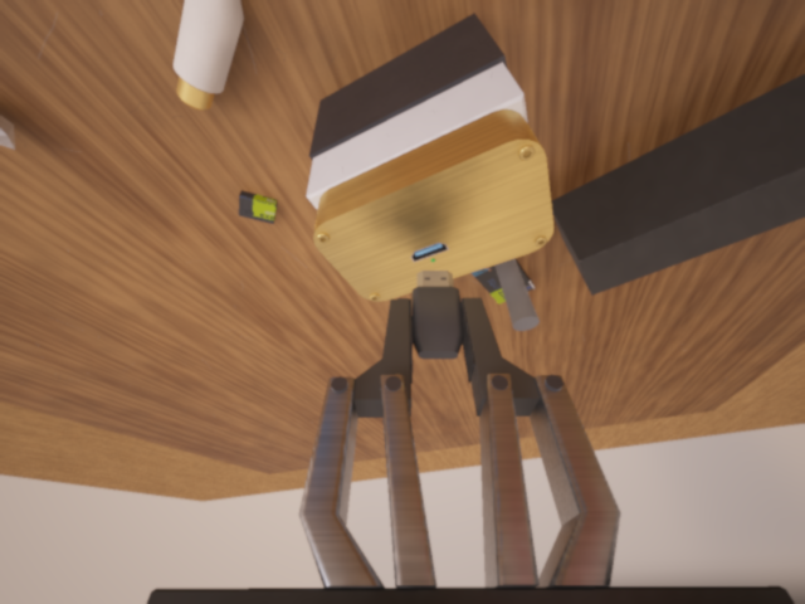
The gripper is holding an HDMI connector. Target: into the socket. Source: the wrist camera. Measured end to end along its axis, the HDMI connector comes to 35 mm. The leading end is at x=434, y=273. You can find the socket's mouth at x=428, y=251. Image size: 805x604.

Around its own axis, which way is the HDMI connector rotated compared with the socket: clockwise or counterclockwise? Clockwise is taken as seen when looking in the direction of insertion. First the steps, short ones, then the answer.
Across its leading end, its midline runs from x=417, y=273 to x=452, y=274
Matched to the socket, that would run from x=418, y=278 to x=451, y=269
So it's rolled about 24° clockwise
Final answer: Clockwise
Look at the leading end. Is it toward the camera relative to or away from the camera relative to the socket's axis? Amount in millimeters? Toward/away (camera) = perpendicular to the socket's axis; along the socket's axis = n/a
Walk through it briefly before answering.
Leading end at x=434, y=273, socket at x=428, y=251
Gap along the axis ≈ 7.6 mm
Pushed straight in, it lands at x=432, y=260
Its miss has a component of 8.9 px away from the camera
Scale that way ≈ 1.75 px/mm
Offset = 8.9 / 1.75 = 5.1 mm
Final answer: Away, 5.1 mm
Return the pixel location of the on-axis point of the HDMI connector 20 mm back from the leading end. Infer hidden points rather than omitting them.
x=436, y=316
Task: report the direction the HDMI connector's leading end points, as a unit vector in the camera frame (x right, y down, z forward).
[0.02, -0.82, 0.58]
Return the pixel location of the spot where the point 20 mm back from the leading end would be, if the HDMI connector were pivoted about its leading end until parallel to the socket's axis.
x=441, y=315
